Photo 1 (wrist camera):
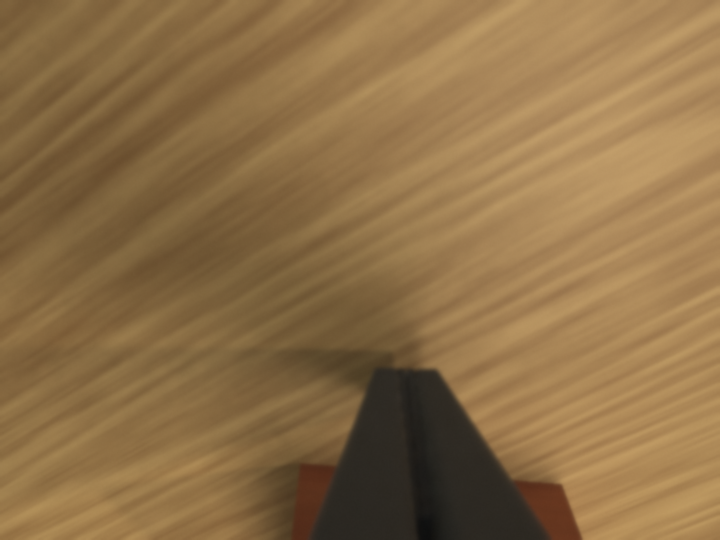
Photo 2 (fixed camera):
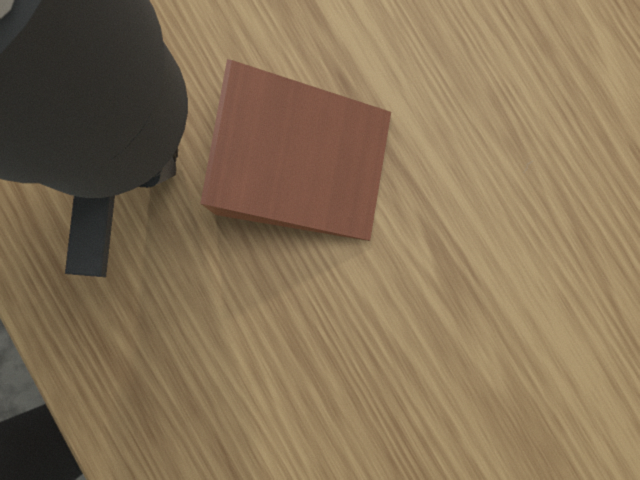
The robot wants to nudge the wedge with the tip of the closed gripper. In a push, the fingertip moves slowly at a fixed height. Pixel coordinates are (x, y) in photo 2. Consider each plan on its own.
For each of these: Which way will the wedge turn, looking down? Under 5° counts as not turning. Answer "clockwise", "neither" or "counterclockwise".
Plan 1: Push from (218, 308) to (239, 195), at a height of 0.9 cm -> clockwise
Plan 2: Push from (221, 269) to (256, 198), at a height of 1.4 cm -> neither
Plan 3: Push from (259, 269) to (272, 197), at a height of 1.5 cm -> neither
